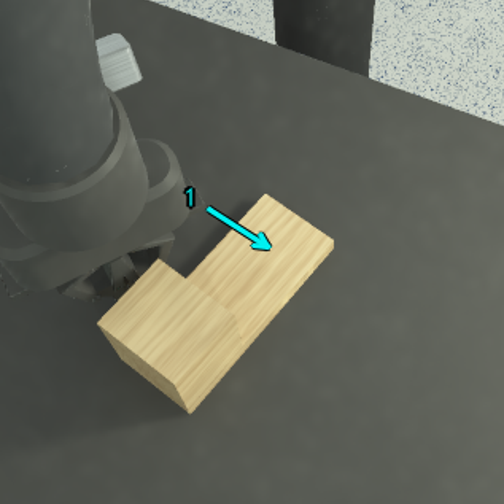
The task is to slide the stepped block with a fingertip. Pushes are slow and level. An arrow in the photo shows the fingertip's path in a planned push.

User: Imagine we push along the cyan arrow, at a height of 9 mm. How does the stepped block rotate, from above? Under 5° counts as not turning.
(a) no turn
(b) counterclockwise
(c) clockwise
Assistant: c
